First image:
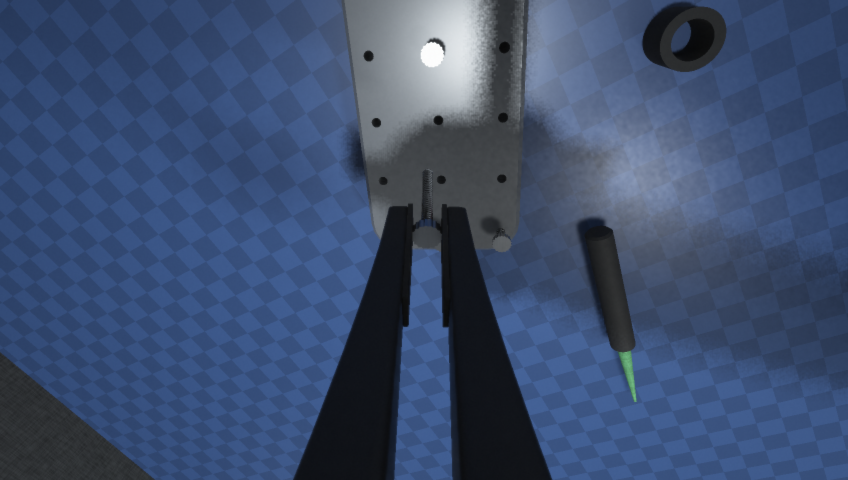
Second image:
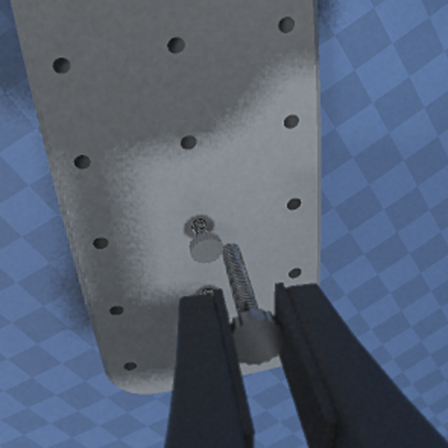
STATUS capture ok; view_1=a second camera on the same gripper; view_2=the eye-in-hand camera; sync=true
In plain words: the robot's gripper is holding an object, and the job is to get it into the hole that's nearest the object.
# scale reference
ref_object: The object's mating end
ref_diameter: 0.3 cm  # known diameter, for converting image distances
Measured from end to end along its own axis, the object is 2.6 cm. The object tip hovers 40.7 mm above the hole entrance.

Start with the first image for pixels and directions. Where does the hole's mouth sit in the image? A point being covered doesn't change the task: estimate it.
(438, 120)
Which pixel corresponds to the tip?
(427, 172)
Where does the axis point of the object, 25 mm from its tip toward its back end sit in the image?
(426, 234)
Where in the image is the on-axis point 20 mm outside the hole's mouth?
(432, 135)
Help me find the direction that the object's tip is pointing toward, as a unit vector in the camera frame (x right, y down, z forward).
[0.02, -0.66, 0.75]
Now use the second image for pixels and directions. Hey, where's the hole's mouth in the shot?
(188, 142)
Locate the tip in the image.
(230, 250)
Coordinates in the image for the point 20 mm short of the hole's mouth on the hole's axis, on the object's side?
(208, 197)
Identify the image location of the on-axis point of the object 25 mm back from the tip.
(255, 338)
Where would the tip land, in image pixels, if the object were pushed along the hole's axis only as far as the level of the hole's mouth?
(184, 123)
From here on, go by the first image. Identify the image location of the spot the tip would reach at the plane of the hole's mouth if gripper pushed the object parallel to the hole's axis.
(439, 133)
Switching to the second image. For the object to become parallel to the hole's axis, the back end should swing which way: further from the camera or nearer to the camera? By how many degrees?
Further, 15°
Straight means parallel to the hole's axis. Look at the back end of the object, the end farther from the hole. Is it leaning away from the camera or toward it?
Toward it
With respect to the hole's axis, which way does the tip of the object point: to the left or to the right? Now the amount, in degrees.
Right, 2°
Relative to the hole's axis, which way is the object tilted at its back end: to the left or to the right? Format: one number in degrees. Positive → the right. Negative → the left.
-2
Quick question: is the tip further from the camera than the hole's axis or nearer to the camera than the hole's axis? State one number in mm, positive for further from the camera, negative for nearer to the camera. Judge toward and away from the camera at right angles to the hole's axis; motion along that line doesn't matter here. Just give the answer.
-5
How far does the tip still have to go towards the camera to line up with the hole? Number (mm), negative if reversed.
-5
